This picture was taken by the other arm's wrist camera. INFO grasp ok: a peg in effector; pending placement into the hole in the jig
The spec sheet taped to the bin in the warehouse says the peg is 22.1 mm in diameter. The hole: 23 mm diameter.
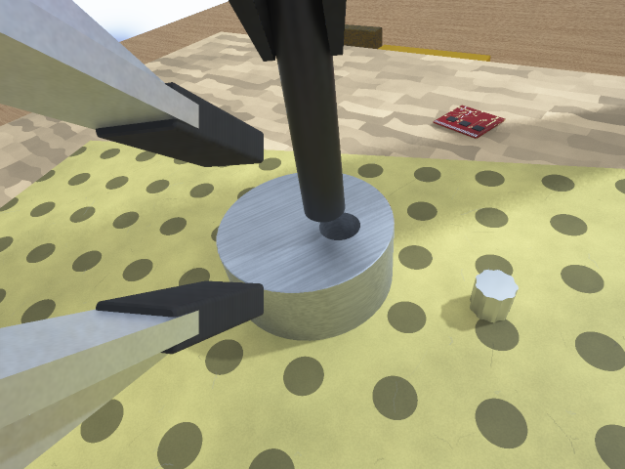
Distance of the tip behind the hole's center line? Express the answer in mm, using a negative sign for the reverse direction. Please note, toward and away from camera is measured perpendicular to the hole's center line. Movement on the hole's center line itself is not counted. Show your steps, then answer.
Tip at (324, 210), hole at (339, 225)
Gap along the axis ≈ 11.7 mm
Pushed straight in, it lands at (326, 226)
Its miss has a component of 1.0 px away from the viewer
Scale that way ≈ 1.2 px/mm
Offset = 1.0 / 1.2 = 0.8 mm
Answer: 0.8

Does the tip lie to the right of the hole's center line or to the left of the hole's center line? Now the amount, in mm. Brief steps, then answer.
Tip at (324, 210), hole at (339, 225)
Gap along the axis ≈ 11.7 mm
Pushed straight in, it lands at (326, 226)
Its miss has a component of 12.7 px to the left
Scale that way ≈ 1.8 px/mm
Offset = 12.7 / 1.8 = 7.1 mm
Answer: 7.1 mm left

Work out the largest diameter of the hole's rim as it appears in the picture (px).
41

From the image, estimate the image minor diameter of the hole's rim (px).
28

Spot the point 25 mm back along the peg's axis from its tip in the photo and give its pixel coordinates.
(319, 171)

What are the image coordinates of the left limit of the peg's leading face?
(307, 212)

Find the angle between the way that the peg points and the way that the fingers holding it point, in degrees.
22

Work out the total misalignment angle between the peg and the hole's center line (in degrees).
0
